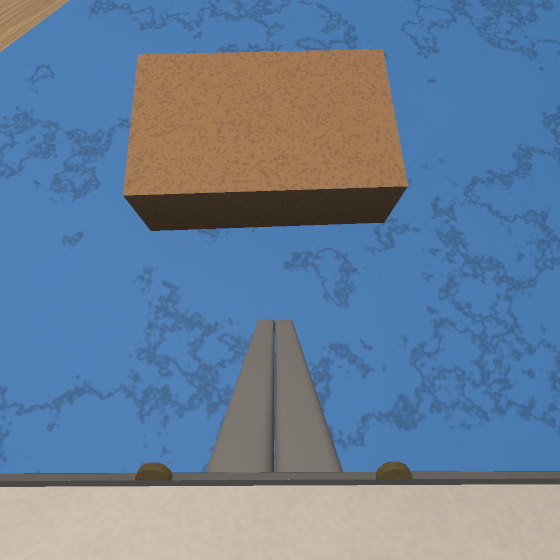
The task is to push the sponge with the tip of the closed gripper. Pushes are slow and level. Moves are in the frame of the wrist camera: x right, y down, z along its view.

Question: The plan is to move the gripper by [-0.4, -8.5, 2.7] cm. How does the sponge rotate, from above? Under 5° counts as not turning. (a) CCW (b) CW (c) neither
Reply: c

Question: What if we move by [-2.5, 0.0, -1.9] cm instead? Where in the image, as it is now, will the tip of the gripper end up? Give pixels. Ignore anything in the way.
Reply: [188, 347]

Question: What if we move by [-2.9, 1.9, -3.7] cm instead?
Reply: [153, 443]
